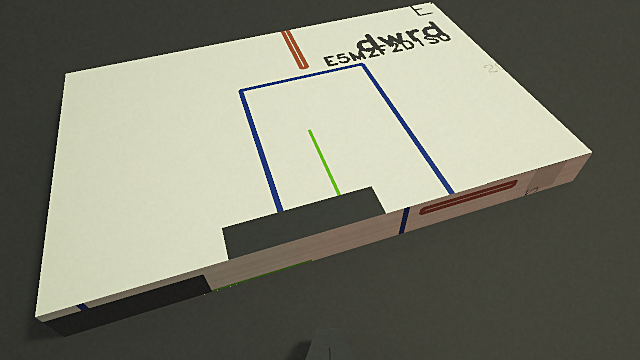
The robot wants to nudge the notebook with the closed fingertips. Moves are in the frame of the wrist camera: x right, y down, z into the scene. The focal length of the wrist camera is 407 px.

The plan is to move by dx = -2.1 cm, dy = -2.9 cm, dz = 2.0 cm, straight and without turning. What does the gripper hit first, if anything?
The notebook
